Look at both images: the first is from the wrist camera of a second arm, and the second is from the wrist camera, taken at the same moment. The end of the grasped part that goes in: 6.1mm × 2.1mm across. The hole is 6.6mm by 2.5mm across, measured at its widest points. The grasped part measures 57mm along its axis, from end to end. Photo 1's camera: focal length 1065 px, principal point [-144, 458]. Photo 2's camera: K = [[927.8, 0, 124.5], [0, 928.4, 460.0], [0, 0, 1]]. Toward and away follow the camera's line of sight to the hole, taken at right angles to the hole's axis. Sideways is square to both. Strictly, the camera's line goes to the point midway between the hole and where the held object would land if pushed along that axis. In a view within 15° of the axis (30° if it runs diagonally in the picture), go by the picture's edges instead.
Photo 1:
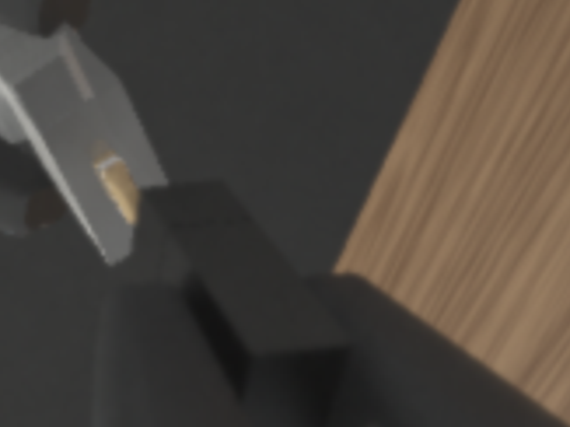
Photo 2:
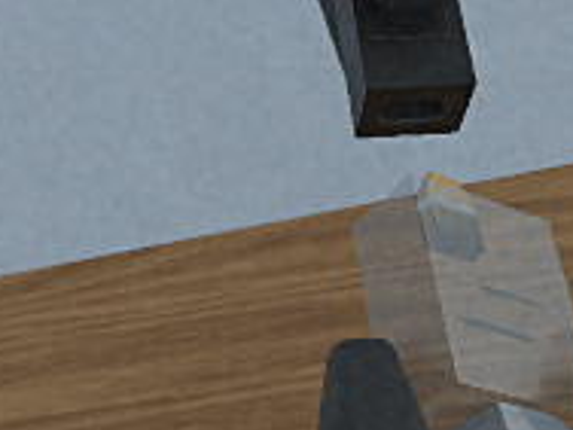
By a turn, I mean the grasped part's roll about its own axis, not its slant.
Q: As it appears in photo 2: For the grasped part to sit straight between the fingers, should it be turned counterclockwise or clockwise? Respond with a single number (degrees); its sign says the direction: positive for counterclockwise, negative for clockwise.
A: 29

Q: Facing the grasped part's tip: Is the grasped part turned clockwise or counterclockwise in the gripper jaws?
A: Counterclockwise

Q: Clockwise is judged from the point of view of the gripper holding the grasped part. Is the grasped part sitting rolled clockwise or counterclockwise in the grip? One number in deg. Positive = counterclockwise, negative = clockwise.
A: -29
